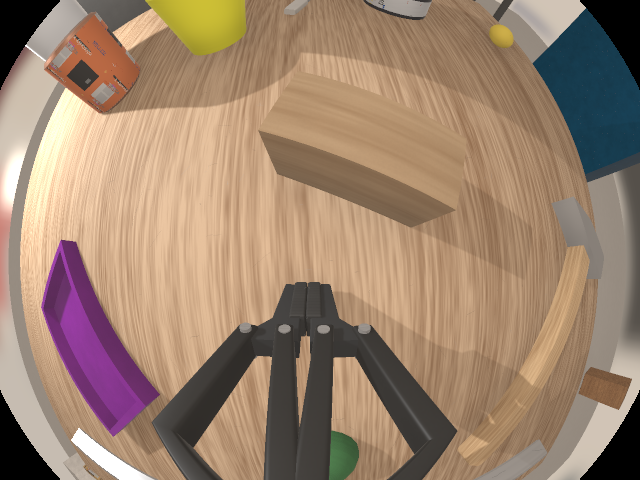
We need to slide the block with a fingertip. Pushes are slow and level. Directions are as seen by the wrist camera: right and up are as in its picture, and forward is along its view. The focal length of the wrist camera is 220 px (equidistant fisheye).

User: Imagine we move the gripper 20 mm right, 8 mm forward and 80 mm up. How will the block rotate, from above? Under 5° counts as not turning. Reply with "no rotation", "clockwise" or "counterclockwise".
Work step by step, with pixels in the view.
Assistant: The push goes from [308, 291] to [341, 152].
In the view, it goes mostly up.
The center of mass is at [363, 152]. Projected to the push's height, it's at [357, 168].
The push's line passes left of the center of mass.
Pushing up, left of the center of mass, turns it clockwise.
Answer: clockwise

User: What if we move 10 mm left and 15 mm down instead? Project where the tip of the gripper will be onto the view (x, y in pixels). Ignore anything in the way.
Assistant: [289, 317]
